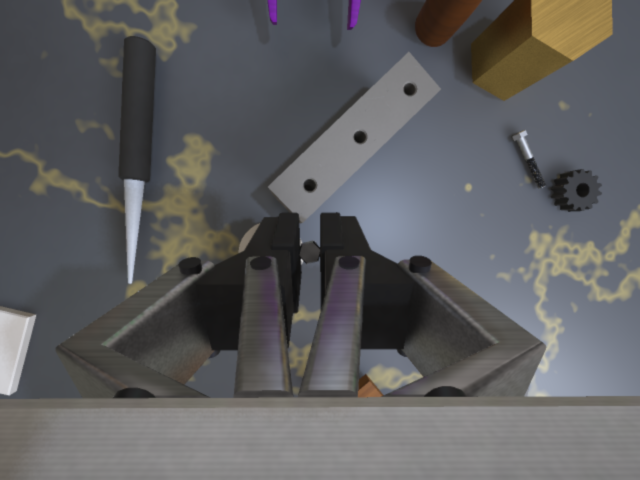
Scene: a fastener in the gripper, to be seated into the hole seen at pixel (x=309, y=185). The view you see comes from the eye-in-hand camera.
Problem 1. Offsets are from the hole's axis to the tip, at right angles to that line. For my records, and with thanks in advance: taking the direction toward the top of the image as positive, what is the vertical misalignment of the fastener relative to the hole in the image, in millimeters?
-23.4 mm

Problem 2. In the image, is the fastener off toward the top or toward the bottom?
Bottom

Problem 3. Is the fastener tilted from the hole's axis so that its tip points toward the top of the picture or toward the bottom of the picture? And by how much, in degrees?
0°

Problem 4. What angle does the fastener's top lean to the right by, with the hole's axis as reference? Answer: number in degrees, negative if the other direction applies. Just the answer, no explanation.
-5

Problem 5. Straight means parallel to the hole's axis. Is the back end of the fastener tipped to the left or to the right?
left

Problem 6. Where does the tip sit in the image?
[312, 245]

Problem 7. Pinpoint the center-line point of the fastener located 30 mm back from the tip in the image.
[309, 252]

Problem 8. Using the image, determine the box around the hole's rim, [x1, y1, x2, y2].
[303, 178, 315, 191]

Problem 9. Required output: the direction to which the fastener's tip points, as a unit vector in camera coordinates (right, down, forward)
[0.00, -0.05, 1.00]

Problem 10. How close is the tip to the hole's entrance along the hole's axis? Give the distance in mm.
Unclear when looking along the axis: roughly 0 to 6 mm. A side view would settle it.

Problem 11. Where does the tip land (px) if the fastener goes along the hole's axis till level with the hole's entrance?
[312, 245]

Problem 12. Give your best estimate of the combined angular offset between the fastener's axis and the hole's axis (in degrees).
5°
